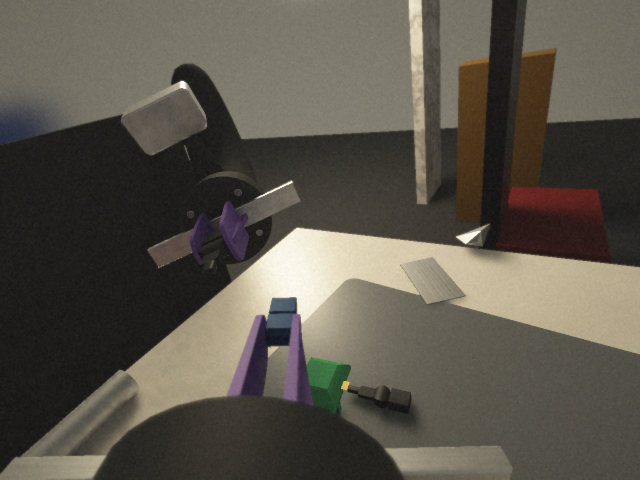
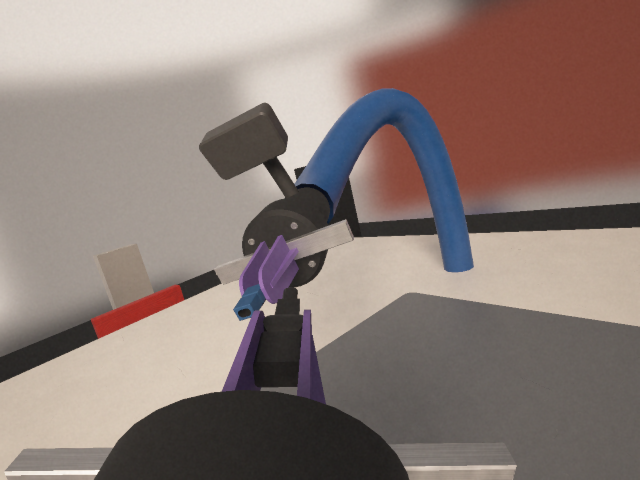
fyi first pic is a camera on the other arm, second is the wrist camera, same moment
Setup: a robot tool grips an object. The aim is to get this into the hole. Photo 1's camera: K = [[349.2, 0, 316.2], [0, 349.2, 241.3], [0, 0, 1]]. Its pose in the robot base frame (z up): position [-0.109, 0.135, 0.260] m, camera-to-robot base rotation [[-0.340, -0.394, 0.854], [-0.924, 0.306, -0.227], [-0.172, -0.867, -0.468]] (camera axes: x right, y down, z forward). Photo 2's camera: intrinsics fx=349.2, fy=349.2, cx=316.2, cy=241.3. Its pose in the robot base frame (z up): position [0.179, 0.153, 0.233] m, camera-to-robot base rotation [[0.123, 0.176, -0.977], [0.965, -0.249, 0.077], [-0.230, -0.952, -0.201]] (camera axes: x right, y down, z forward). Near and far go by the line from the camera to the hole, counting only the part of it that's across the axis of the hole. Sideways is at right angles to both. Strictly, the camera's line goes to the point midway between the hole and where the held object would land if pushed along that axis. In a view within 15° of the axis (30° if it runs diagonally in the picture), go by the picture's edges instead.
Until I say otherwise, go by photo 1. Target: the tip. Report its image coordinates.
[207, 273]

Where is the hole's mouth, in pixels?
[284, 305]

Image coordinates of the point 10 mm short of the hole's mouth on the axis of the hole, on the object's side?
[286, 293]

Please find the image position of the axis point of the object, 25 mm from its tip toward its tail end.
[214, 253]

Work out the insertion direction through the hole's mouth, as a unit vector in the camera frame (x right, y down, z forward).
[0.01, 0.34, -0.94]

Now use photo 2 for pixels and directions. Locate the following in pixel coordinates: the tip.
[290, 291]

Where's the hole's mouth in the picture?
[244, 313]

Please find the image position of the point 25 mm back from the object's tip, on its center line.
[285, 324]

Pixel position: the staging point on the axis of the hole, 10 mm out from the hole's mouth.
[237, 324]

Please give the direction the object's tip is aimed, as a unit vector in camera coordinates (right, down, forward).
[0.00, -0.35, 0.94]

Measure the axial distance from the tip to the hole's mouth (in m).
0.0125

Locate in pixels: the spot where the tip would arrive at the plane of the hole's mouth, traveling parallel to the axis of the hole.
[296, 277]

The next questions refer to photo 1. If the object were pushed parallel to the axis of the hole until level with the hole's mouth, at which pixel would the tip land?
[199, 286]

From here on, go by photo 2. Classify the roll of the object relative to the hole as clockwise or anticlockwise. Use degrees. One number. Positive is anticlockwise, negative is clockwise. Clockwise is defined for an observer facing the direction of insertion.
-22

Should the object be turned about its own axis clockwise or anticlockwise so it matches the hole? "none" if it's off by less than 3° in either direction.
Anticlockwise

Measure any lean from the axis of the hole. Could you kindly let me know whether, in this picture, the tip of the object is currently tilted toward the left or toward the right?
The tip is tilted toward the left.

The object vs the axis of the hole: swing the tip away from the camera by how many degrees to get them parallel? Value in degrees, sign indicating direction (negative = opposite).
-5

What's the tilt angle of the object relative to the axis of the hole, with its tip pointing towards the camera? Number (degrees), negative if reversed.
-5

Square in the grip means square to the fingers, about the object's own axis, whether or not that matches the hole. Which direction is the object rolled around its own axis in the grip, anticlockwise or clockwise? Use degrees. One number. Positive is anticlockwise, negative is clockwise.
0

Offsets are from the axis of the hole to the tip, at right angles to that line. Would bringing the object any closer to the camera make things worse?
Yes

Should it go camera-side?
No.
